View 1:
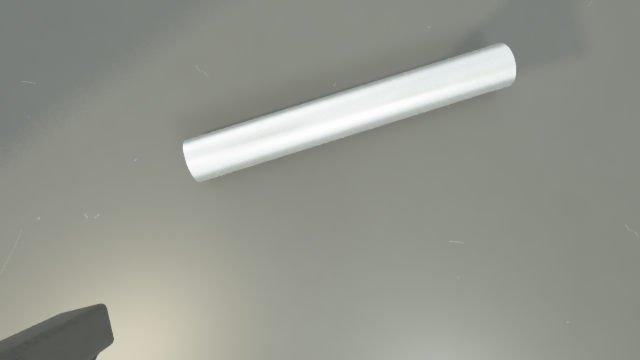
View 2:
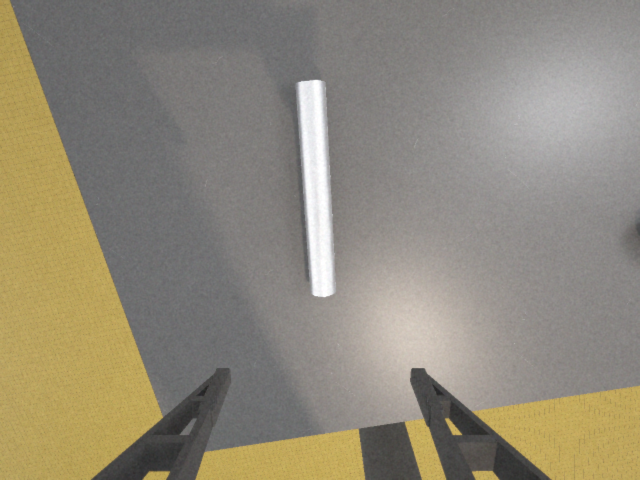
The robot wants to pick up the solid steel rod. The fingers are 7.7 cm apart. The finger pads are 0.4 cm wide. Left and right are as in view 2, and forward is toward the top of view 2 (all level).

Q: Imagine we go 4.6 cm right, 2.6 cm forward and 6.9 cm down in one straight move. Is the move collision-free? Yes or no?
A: Yes
